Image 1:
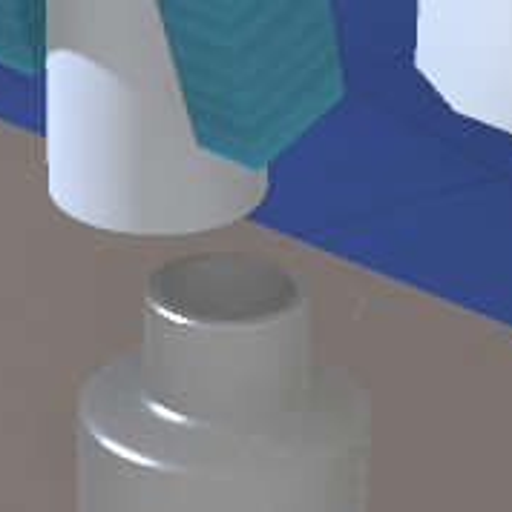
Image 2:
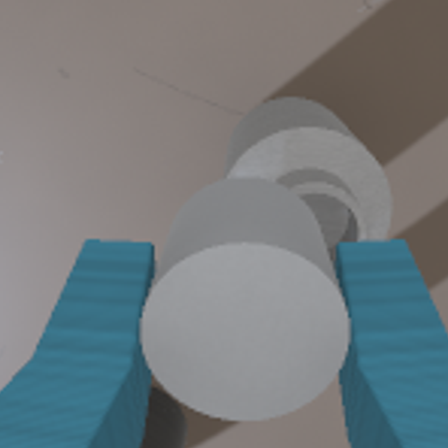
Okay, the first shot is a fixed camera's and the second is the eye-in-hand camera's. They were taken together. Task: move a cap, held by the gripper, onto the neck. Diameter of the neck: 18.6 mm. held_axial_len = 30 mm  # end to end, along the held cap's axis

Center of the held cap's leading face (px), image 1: [157, 187]
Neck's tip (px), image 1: [227, 288]
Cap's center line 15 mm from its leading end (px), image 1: [157, 63]
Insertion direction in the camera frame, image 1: [-0.02, 0.83, 0.55]
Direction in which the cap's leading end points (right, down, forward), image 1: [0.00, 0.82, 0.57]
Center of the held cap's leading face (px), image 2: [245, 249]
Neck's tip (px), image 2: [313, 235]
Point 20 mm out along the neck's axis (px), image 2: [327, 278]
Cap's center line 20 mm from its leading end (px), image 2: [245, 302]
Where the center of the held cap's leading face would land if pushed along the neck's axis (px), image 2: [245, 234]
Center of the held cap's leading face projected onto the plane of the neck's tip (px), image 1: [156, 253]

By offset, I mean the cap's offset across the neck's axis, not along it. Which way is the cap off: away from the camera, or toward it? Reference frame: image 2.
toward

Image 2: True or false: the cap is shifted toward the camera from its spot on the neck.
True

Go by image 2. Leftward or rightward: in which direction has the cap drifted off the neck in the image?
Leftward

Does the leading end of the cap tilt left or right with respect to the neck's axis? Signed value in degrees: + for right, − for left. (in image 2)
0
